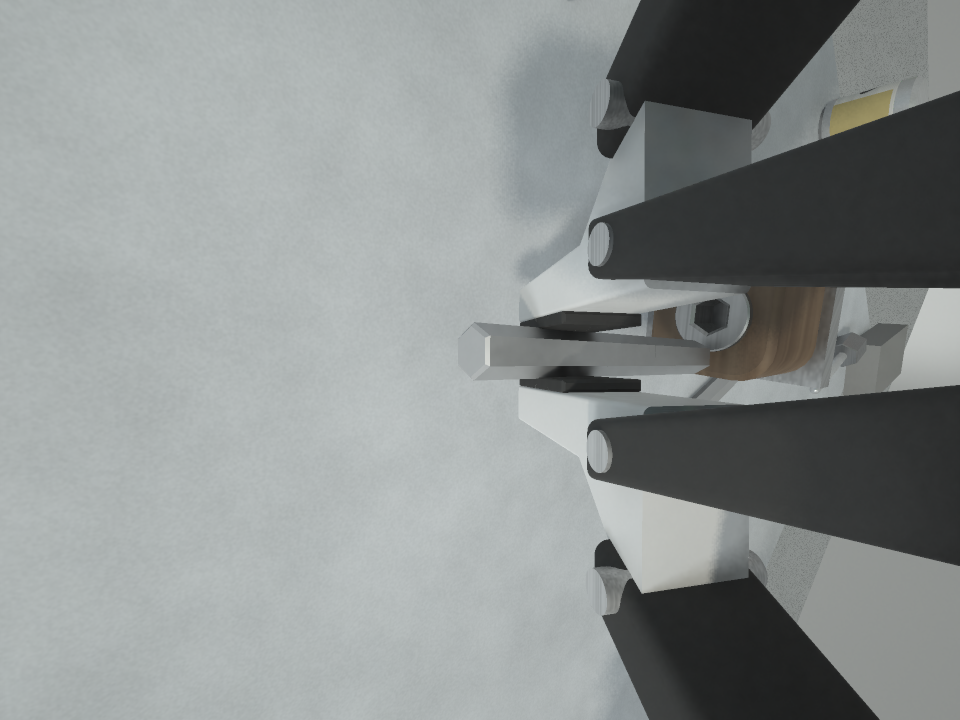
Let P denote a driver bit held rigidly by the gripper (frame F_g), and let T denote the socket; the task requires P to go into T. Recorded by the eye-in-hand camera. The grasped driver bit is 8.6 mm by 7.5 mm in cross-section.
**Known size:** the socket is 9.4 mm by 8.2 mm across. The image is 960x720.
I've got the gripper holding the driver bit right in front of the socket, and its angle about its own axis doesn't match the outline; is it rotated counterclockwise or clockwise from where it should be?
It's rotated 8° counterclockwise from where it should be.
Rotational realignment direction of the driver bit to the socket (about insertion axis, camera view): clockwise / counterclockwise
clockwise
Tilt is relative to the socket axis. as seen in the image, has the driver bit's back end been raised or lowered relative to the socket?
it's been raised.
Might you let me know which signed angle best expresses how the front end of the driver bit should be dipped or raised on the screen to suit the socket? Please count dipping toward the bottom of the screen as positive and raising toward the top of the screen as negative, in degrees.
-4°
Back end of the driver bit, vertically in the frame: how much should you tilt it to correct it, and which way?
4°, down
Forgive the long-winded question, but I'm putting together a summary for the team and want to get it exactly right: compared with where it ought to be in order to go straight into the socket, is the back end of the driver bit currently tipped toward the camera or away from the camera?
Toward
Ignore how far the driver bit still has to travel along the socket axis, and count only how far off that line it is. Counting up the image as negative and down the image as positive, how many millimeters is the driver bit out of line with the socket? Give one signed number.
+11 mm
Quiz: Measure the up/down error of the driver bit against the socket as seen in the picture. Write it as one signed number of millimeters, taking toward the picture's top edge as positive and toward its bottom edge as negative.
-11 mm
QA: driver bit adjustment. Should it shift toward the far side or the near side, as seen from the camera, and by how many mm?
Near side, 2 mm
